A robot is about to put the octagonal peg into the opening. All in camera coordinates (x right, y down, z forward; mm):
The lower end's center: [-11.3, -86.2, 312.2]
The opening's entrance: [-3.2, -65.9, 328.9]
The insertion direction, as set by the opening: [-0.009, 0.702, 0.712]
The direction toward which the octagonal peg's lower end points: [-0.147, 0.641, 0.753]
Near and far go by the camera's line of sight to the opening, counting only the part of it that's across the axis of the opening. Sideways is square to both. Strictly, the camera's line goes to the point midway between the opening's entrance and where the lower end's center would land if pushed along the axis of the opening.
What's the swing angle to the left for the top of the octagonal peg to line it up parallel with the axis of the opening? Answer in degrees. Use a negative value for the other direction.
7.9
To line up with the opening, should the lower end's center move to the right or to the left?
right
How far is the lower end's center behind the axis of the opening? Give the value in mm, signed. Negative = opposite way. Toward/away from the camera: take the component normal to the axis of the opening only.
3
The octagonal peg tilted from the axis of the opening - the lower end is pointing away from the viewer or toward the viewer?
away
